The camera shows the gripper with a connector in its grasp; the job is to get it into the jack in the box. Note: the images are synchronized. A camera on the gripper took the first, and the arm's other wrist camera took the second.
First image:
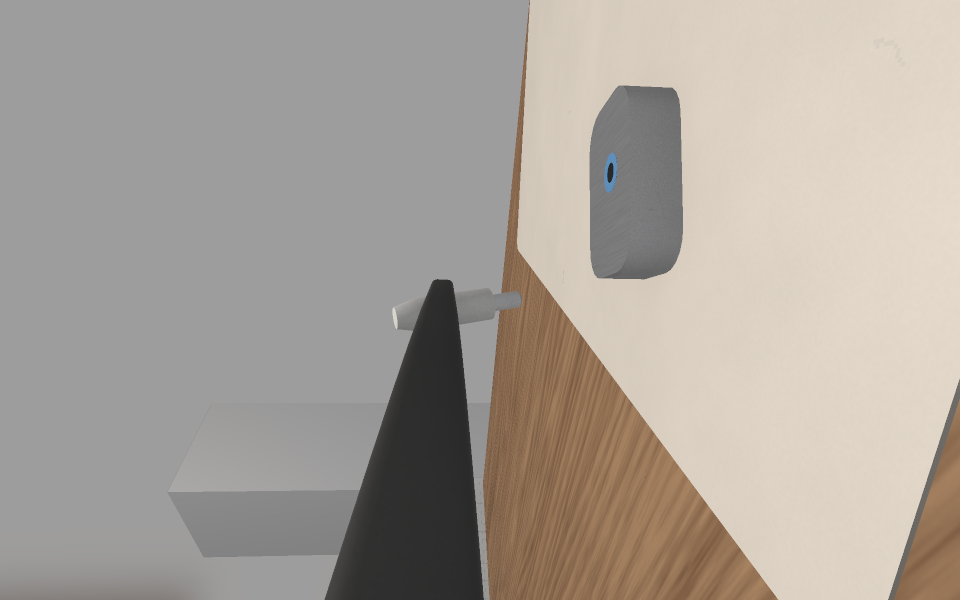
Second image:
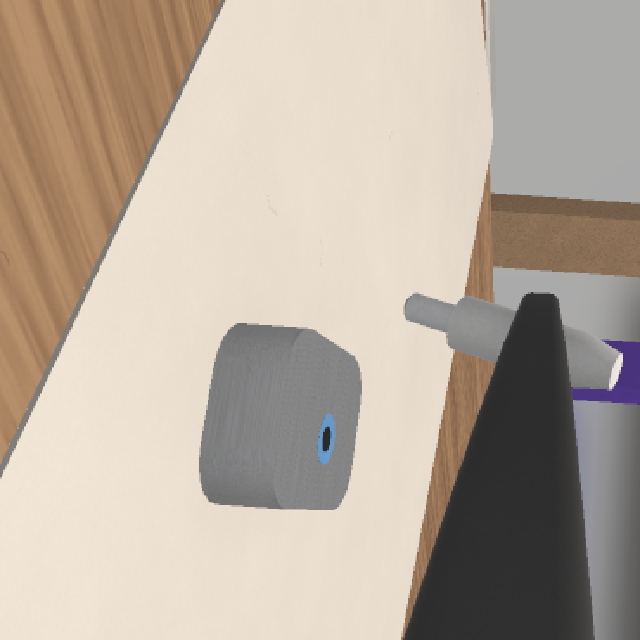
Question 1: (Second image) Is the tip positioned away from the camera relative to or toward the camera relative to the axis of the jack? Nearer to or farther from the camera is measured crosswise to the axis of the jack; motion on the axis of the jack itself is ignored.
toward
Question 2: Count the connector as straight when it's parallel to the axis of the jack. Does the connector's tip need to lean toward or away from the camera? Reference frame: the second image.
It needs to lean toward the camera.
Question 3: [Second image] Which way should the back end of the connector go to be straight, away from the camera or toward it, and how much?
Away from the camera, 12 degrees.
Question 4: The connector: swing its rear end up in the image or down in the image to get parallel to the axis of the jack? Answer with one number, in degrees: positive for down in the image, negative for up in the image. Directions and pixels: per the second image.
-14
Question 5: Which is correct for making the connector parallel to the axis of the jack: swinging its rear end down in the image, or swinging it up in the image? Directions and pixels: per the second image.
up
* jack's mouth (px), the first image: (610, 172)
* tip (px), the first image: (519, 298)
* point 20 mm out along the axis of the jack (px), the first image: (543, 170)
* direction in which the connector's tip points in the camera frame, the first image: [0.93, -0.14, 0.34]
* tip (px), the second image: (408, 305)
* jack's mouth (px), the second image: (326, 439)
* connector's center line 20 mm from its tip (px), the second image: (503, 336)
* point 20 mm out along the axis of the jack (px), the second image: (415, 445)
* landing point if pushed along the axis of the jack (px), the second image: (286, 297)
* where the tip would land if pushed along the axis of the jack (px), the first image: (588, 299)
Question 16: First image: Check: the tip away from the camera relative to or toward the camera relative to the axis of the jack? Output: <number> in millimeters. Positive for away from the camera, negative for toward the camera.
16.2
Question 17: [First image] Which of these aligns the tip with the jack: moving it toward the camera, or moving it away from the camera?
toward
